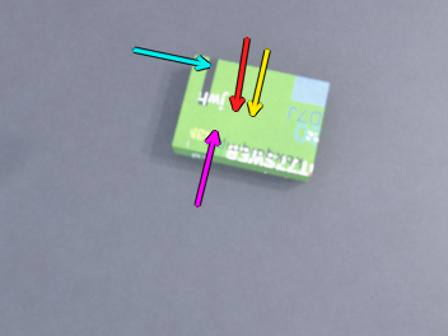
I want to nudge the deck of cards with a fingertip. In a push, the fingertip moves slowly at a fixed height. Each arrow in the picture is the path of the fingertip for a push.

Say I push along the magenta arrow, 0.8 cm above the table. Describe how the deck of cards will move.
It slides, and turns clockwise by about 20° (seen from above).
